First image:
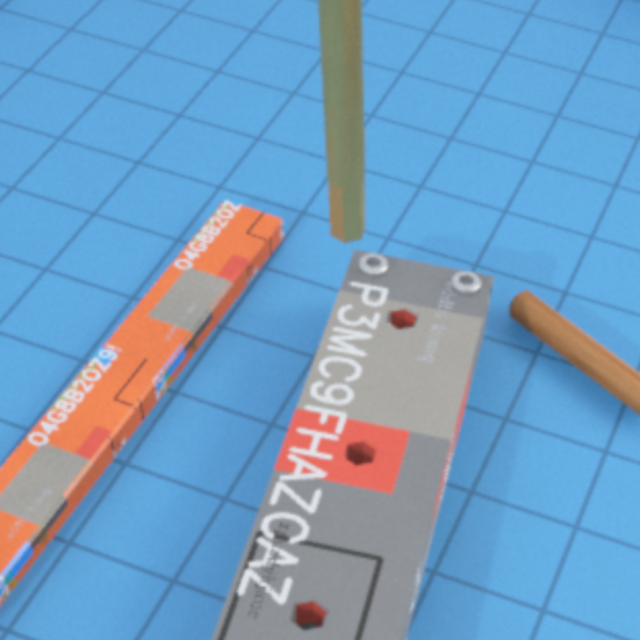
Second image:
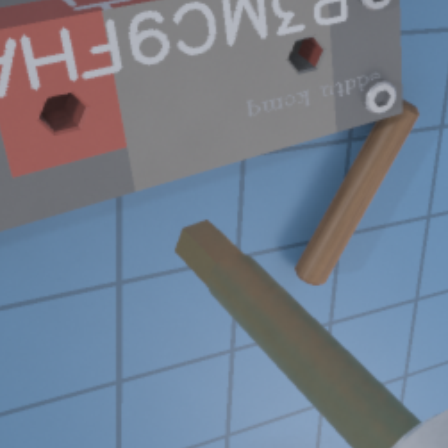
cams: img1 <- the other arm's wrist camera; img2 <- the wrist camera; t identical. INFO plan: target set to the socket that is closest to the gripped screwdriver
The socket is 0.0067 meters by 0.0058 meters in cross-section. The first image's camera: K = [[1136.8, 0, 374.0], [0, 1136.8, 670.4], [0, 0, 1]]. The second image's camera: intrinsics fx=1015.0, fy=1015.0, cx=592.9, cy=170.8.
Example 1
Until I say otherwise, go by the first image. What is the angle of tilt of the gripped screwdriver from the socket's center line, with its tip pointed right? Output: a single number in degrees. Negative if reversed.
3.7

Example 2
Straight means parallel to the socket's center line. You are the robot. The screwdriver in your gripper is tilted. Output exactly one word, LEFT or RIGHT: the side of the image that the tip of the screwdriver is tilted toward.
RIGHT

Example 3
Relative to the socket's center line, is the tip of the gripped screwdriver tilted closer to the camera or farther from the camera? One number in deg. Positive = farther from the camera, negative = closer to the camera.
-0.9

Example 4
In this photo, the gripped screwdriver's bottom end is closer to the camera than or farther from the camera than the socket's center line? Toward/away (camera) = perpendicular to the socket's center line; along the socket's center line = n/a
Farther

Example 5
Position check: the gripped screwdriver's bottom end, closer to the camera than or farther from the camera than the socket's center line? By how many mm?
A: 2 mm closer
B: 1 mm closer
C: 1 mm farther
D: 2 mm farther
D
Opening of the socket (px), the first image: (359, 451)
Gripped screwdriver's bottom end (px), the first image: (348, 233)
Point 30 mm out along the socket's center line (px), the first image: (367, 331)
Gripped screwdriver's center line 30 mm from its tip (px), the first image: (341, 44)
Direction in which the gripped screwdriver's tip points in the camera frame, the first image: [0.01, 0.54, 0.84]
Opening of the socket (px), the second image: (63, 113)
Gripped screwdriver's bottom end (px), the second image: (197, 240)
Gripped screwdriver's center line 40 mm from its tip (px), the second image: (370, 418)
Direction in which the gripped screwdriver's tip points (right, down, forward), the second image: [-0.66, -0.37, 0.65]
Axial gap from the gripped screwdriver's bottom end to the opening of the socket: 48 mm
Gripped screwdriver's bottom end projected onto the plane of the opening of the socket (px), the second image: (64, 87)
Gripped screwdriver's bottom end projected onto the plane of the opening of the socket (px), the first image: (339, 444)

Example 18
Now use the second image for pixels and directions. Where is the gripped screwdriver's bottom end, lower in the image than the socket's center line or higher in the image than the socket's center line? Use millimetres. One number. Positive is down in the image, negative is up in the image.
-4

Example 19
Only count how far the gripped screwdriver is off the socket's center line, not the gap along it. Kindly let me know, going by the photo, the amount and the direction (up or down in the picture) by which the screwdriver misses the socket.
Up, 4 mm
